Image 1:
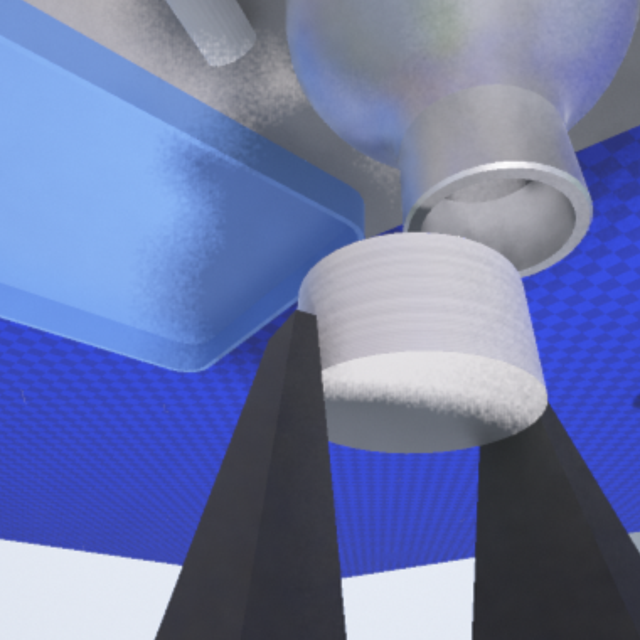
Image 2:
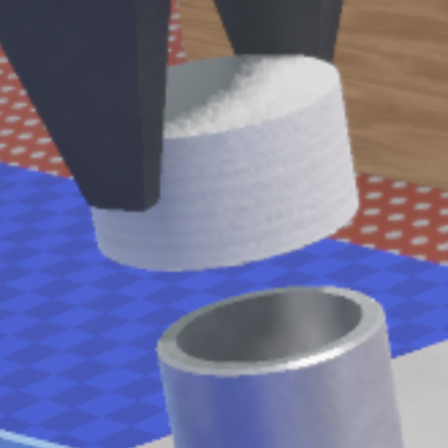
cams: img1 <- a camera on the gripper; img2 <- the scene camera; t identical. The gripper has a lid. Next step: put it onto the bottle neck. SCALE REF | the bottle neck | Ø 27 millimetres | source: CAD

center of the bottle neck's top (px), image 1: [496, 232]
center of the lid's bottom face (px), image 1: [409, 301]
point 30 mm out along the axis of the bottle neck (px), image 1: [537, 439]
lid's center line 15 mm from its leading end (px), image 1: [415, 402]
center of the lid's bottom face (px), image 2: [228, 224]
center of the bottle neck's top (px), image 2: [269, 326]
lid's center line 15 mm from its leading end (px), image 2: [207, 104]
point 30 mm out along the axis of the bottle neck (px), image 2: [228, 80]
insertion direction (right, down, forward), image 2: [0.14, 0.91, 0.40]
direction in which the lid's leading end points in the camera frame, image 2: [0.14, 0.91, 0.40]
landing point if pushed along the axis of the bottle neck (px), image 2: [239, 292]
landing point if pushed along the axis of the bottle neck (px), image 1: [406, 253]
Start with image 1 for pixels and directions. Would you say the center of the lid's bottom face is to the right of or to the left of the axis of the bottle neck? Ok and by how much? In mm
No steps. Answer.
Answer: left, 13.5 mm
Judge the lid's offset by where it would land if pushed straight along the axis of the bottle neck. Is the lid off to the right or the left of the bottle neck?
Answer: It's off to the left.
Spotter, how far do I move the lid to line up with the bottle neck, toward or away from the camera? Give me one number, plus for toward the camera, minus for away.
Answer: +2.3 mm
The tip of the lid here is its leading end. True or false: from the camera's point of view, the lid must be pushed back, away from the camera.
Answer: False
